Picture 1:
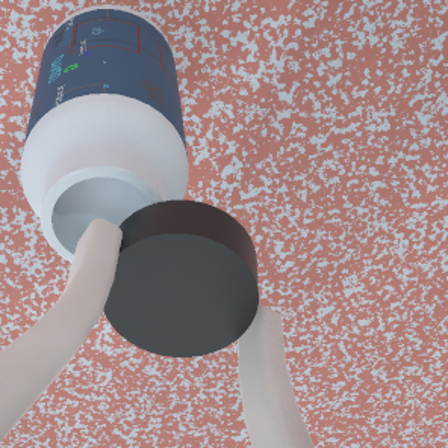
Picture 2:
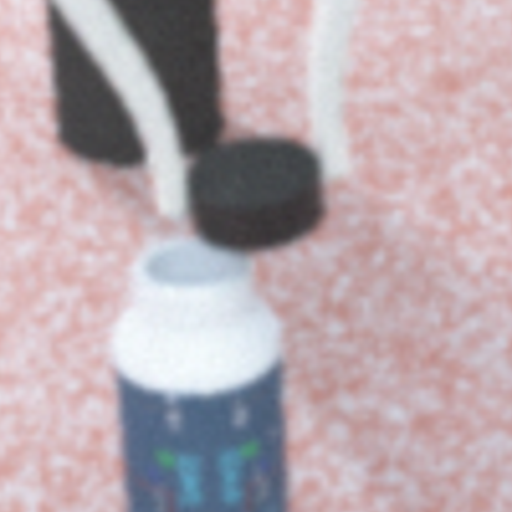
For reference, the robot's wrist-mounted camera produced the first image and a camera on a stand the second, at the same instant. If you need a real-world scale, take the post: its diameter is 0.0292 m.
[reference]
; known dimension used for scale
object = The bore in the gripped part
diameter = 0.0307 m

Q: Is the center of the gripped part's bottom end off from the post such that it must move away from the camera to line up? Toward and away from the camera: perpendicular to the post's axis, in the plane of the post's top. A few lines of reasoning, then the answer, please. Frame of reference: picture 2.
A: Picture 2: leading end at (259, 216), post at (192, 264)
Picture 1: leading end at (181, 262), post at (103, 221)
Let g be the gap along the axis, d the offset away from picture 2's camera, and s the offset to the right in picture 2
s ≈ 17.2 mm
In picture 2 it looks 10.8 mm out along the axis: 0.87 g + 0.49 d - 0.01 s = 10.8
In picture 1 it looks 8.7 mm out along the axis: 0.56 g - 0.66 d + 0.5 s = 8.7
Solving: g = 8.6 mm, d = 7.1 mm
So: No

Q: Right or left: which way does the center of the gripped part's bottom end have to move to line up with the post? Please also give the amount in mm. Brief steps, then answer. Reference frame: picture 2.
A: Leading end at (259, 216), post at (192, 264)
Gap along the axis ≈ 8.6 mm
Pushed straight on, it lands at (260, 246)
Its miss has a component of 69.3 px right
Scale that way ≈ 4.02 px/mm
Offset = 69.3 / 4.02 = 17.2 mm
So: Left, 17.2 mm

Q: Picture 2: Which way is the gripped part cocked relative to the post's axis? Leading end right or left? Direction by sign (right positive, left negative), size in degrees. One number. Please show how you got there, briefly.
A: Leading end at (259, 216)
10 mm back along its center line: (254, 182)
If it were straight, that would be at (257, 180)
The difference has a component of 3.5 px left
At about 4.04 px/mm, that's 3.5 / 4.04 = 0.9 mm
Its back end leans asin(0.9 / 10) = 5° that way, so its leading end points right
So: 5

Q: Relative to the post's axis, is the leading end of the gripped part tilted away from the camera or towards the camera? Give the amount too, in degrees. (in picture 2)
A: Away, 3°

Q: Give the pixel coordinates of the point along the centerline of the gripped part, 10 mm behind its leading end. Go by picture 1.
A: (179, 289)

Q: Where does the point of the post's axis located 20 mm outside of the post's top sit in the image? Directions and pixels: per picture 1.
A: (101, 274)

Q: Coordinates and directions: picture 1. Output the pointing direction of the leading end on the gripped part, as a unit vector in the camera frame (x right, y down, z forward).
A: [0.05, -0.56, 0.82]

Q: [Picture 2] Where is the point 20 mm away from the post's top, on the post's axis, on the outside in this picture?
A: (188, 193)

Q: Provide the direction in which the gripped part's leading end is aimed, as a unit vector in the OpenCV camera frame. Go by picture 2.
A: [0.12, 0.88, 0.46]

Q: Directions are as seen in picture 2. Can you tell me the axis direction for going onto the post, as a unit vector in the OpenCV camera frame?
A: [0.04, 0.91, 0.41]

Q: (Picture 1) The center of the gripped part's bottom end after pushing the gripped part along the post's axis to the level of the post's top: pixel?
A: (179, 240)
